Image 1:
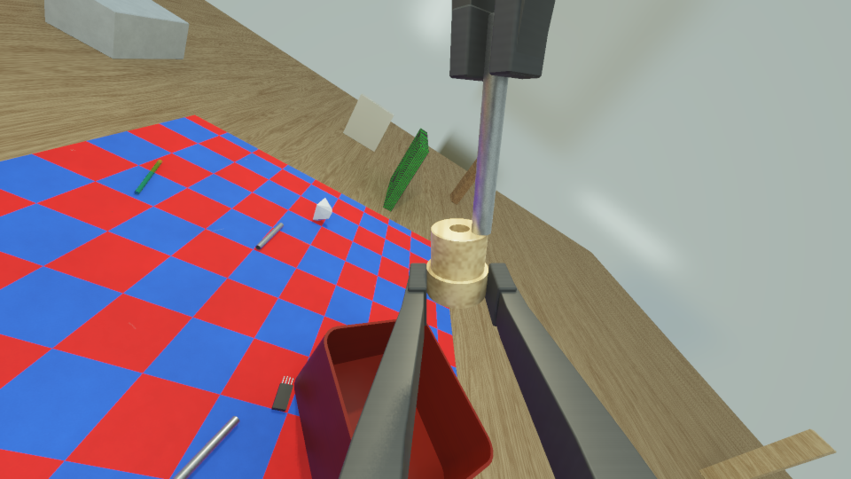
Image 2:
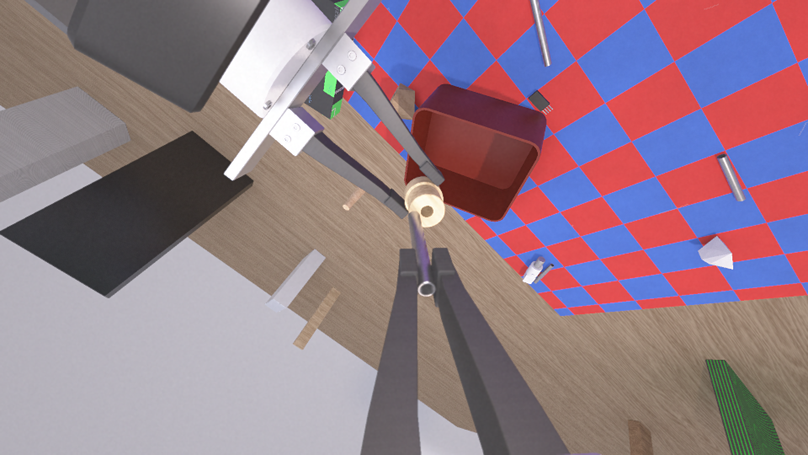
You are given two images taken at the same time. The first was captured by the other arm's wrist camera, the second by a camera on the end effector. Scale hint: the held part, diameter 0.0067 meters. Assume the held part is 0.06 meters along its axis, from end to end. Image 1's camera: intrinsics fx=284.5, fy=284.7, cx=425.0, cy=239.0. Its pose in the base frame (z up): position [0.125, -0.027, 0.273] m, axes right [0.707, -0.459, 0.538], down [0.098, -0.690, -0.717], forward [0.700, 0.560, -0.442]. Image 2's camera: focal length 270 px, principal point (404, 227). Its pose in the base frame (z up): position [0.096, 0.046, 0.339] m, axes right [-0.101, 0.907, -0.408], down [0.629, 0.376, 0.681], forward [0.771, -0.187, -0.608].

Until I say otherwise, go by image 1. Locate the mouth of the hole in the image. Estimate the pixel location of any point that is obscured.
(459, 228)
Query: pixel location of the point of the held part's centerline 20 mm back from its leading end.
(486, 172)
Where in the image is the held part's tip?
(481, 231)
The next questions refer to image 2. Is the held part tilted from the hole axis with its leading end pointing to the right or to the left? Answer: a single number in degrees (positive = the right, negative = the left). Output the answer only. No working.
0
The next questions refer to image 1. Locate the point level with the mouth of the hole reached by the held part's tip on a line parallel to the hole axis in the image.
(481, 231)
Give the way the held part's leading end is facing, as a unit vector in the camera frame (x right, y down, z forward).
[-0.01, 0.91, 0.42]
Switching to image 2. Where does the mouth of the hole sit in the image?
(427, 211)
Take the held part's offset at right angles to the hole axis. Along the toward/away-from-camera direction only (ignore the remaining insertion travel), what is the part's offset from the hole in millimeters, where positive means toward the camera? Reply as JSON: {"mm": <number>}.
{"mm": -1.0}
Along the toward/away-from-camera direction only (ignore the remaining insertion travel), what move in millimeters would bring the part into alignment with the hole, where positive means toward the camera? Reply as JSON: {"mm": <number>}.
{"mm": 1.0}
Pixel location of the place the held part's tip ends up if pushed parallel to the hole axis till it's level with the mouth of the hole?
(413, 216)
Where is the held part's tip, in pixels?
(413, 216)
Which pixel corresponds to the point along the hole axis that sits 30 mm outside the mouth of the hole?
(435, 239)
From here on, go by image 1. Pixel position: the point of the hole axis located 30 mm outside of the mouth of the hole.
(464, 138)
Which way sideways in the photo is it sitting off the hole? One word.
right
